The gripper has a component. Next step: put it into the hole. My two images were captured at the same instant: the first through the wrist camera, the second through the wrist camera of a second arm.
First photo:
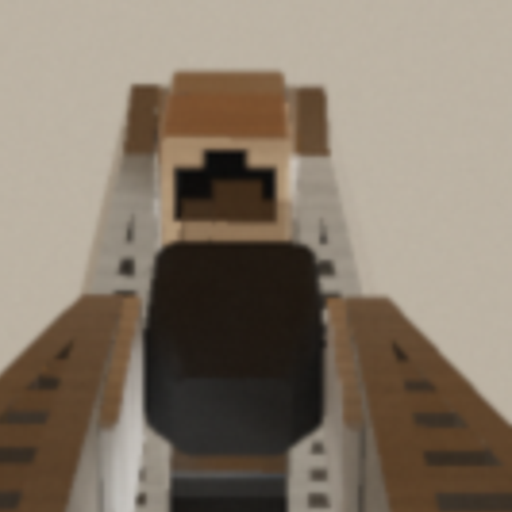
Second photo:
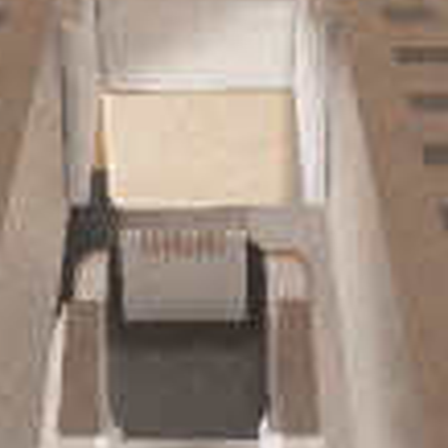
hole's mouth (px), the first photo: (224, 194)
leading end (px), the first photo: (237, 227)
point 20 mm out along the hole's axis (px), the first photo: (221, 267)
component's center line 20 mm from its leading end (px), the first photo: (235, 321)
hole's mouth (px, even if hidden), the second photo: (199, 133)
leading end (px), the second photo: (183, 195)
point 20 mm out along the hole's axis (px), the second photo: (201, 256)
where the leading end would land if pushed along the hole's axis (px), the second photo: (181, 134)
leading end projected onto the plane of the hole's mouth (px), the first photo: (238, 195)
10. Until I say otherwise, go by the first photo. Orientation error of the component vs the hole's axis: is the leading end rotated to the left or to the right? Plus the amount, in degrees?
right, 0.1°
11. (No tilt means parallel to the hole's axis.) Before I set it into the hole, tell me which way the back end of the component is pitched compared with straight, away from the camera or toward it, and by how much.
Away from the camera by 3.2°
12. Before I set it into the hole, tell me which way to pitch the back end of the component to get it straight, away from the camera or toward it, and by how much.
Toward the camera by 3.2°
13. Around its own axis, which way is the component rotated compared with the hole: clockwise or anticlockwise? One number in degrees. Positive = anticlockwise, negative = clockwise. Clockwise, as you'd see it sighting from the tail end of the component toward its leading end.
0.0
